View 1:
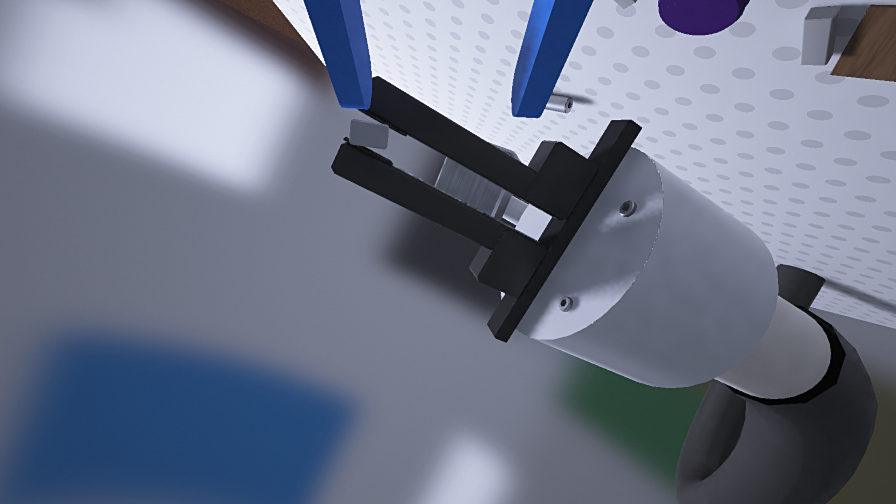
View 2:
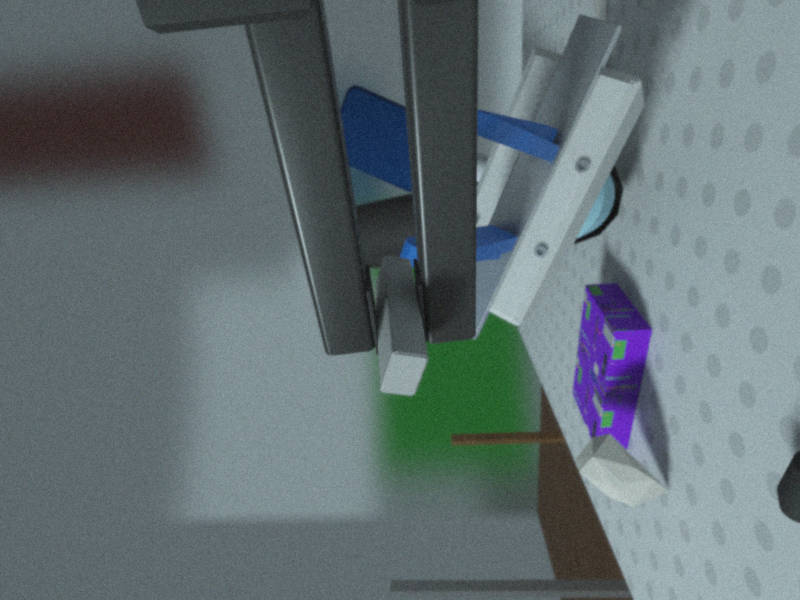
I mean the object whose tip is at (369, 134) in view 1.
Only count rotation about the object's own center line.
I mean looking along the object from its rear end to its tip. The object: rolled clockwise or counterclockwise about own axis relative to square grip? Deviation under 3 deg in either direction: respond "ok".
clockwise
